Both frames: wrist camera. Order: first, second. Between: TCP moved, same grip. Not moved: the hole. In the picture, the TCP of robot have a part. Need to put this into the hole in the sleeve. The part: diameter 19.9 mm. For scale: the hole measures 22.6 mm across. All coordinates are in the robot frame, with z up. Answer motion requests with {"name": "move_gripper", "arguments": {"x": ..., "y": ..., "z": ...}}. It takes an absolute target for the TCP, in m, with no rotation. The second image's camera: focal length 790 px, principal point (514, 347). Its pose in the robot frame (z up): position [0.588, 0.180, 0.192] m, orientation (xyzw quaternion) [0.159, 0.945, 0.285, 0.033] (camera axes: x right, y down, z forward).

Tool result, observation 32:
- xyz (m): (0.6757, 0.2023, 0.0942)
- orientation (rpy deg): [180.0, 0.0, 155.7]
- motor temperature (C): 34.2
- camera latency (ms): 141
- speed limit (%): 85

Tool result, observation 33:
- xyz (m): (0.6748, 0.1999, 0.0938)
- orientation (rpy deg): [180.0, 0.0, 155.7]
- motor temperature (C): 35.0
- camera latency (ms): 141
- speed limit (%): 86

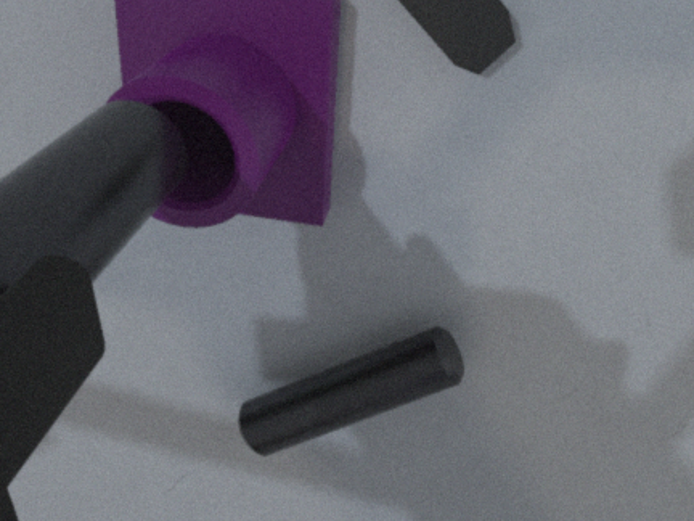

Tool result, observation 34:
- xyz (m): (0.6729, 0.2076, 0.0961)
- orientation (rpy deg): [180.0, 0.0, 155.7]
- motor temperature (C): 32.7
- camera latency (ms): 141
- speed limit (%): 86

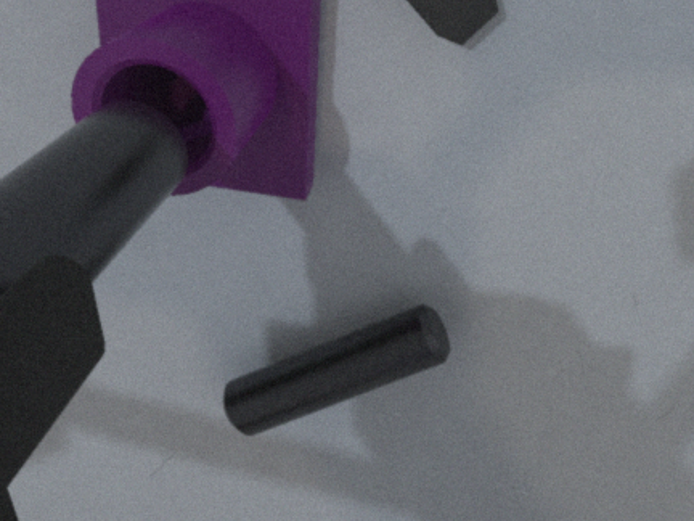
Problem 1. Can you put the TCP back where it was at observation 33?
{"name": "move_gripper", "arguments": {"x": 0.6748, "y": 0.1999, "z": 0.0938}}
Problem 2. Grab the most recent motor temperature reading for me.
32.7 C
